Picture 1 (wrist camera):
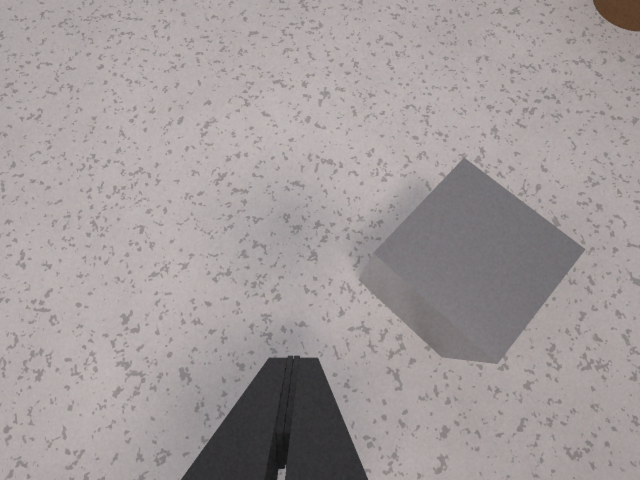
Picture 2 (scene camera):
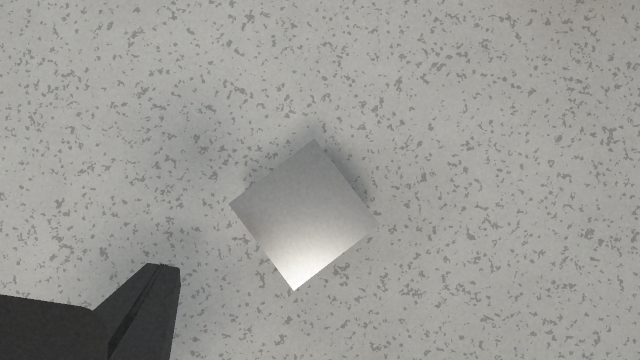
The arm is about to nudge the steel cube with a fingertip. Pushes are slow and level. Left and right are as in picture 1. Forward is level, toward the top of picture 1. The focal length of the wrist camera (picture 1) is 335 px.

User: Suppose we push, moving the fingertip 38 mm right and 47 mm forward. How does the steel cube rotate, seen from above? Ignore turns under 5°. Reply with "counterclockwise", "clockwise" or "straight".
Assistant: clockwise

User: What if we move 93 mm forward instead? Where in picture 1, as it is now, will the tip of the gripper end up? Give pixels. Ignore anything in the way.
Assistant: (299, 139)

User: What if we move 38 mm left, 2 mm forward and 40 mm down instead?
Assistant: (221, 358)

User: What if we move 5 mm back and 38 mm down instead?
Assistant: (300, 376)

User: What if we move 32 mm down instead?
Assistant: (300, 364)

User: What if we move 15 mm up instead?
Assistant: (290, 374)

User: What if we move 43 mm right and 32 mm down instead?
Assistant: (396, 364)

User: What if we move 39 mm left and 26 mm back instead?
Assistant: (174, 453)

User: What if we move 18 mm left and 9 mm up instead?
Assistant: (237, 372)
